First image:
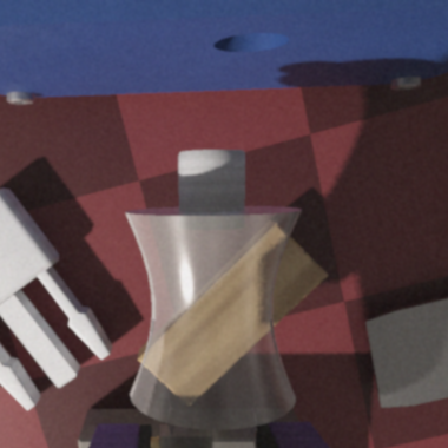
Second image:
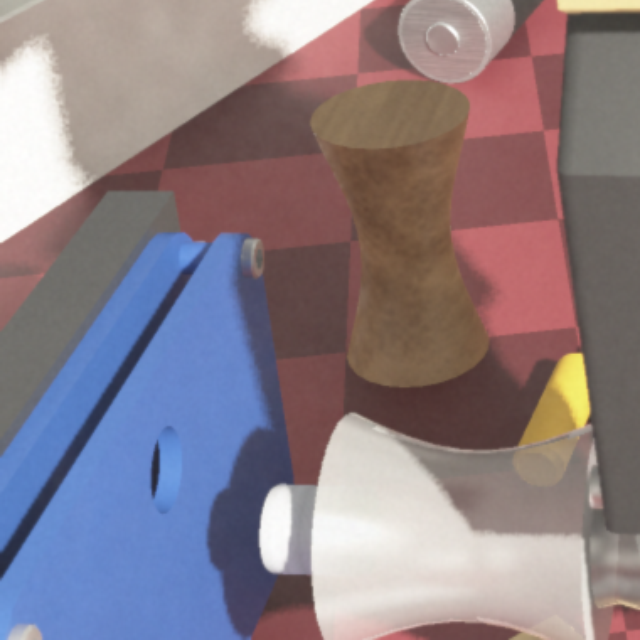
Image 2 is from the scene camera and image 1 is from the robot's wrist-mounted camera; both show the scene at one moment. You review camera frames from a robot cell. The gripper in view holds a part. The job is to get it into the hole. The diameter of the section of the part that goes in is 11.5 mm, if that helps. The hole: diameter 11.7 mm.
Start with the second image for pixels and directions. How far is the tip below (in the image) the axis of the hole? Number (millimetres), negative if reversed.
7.4
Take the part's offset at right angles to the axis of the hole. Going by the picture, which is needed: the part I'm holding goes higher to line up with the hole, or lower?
higher
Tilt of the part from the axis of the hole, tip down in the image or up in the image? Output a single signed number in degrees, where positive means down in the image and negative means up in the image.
0
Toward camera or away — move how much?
1.9 mm away from the camera.
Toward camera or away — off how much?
1.9 mm toward the camera.
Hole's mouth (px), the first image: (250, 43)
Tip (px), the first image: (211, 151)
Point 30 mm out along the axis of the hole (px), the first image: (250, 232)
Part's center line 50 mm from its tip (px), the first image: (211, 420)
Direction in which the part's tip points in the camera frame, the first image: [-0.02, -0.98, -0.19]
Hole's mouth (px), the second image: (166, 469)
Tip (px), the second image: (273, 528)
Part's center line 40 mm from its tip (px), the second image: (569, 538)
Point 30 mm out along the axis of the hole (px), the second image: (380, 474)
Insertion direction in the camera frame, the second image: [-0.99, 0.01, 0.14]
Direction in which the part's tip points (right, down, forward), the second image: [-0.99, 0.01, 0.16]
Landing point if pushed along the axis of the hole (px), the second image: (157, 525)
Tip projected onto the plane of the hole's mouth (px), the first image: (210, 51)
